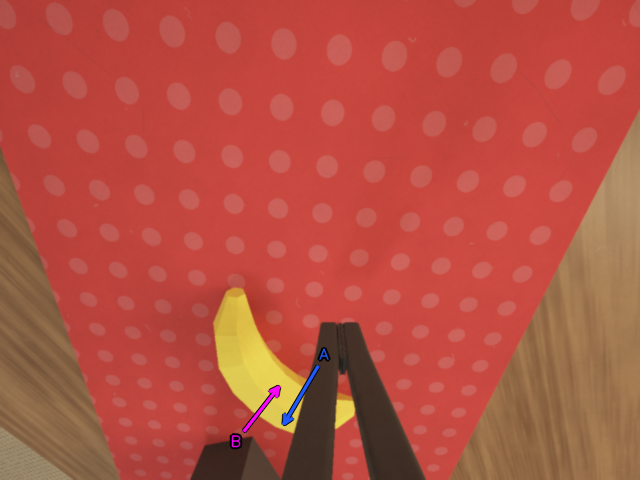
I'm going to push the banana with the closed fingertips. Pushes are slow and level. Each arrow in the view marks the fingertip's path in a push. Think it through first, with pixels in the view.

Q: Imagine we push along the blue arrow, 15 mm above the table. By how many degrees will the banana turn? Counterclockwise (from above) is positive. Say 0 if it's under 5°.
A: Center of mass: (275, 379)
Path: (317, 366) to (284, 423)
Looking along the push, its line passes 20 mm left of the center of mass.
Pushing on the left turns it clockwise.
Answer: -40
